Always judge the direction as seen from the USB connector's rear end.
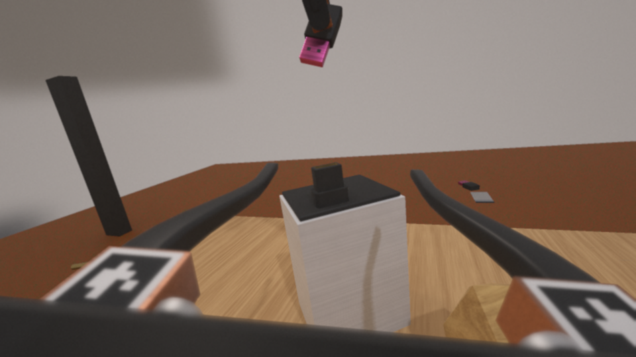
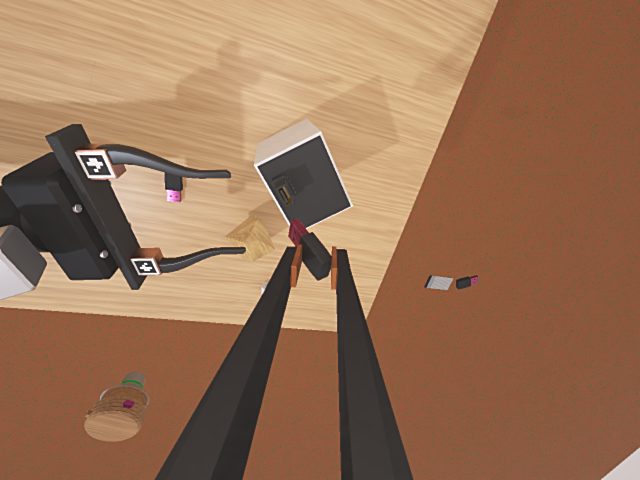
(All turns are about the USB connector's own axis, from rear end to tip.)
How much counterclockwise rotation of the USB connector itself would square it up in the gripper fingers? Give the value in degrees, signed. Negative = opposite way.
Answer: +12
